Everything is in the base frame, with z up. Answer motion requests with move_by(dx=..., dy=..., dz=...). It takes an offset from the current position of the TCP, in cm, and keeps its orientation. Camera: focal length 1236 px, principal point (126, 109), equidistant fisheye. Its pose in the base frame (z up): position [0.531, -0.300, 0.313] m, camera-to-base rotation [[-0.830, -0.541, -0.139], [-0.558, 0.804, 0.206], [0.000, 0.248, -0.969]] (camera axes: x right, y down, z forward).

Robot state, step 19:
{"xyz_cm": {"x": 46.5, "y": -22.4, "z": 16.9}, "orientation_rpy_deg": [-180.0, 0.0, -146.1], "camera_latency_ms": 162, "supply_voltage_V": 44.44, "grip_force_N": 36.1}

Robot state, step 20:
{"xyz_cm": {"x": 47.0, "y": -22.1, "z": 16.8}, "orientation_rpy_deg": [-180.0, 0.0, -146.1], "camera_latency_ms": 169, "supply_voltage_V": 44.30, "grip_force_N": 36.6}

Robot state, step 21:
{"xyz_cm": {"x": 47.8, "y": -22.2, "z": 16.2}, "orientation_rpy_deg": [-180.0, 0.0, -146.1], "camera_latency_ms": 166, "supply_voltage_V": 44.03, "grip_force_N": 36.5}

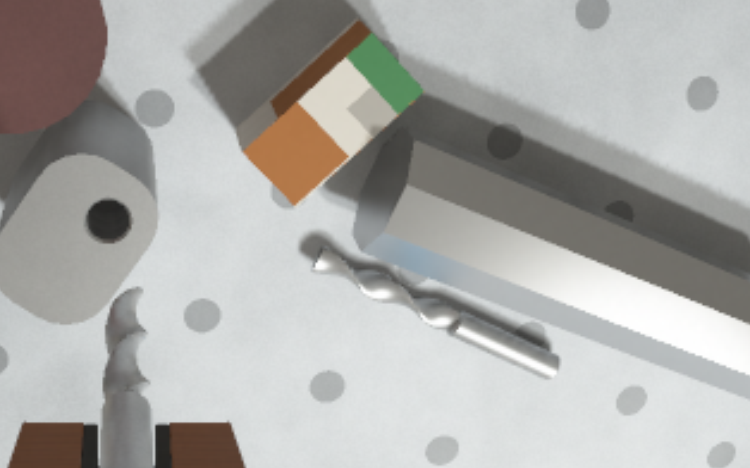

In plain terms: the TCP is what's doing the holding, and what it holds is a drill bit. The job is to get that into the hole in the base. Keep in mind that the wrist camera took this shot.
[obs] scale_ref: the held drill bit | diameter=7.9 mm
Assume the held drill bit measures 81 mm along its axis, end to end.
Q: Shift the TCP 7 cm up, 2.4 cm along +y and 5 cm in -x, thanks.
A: move_by(dx=-5.0, dy=2.4, dz=7.0)
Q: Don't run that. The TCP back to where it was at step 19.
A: move_by(dx=-1.3, dy=-0.2, dz=0.7)
